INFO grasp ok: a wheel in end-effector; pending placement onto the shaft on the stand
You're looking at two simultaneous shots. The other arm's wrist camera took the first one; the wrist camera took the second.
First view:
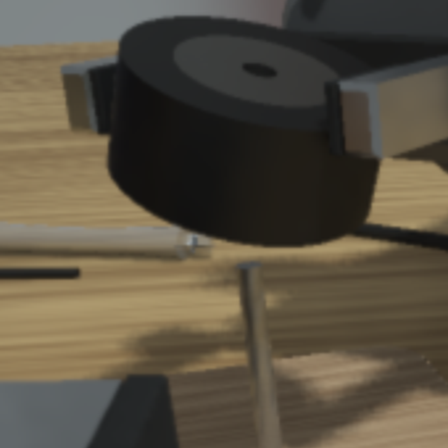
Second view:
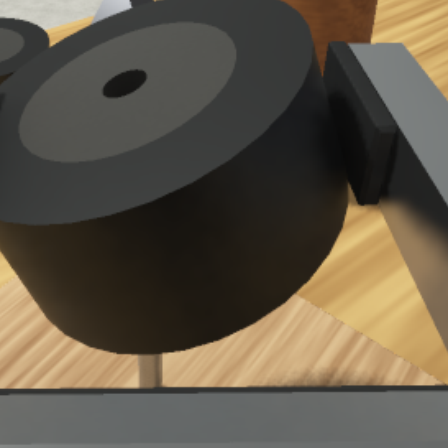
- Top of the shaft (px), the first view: x=248, y=264
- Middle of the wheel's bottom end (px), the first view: x=241, y=185
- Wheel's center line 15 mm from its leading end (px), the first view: x=254, y=102
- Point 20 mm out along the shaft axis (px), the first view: x=234, y=144
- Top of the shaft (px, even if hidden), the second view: x=148, y=239
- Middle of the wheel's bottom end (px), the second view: x=180, y=207
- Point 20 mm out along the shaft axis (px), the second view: x=146, y=133
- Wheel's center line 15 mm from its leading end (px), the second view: x=141, y=120
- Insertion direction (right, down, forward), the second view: [0.01, 0.85, 0.52]
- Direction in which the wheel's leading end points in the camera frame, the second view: [0.35, 0.80, 0.48]
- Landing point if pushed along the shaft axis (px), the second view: x=179, y=267
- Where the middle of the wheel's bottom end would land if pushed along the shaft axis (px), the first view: x=249, y=254
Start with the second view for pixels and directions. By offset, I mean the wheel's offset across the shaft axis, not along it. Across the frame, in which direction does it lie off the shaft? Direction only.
right
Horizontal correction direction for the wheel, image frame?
left
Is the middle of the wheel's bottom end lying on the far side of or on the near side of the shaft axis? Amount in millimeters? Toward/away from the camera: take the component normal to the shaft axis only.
Near side, 5.5 mm
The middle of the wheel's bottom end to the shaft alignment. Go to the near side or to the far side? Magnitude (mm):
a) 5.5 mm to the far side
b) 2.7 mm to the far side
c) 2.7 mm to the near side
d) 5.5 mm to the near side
a
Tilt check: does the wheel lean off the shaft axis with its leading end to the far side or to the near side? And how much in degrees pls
Near side, 0.4°
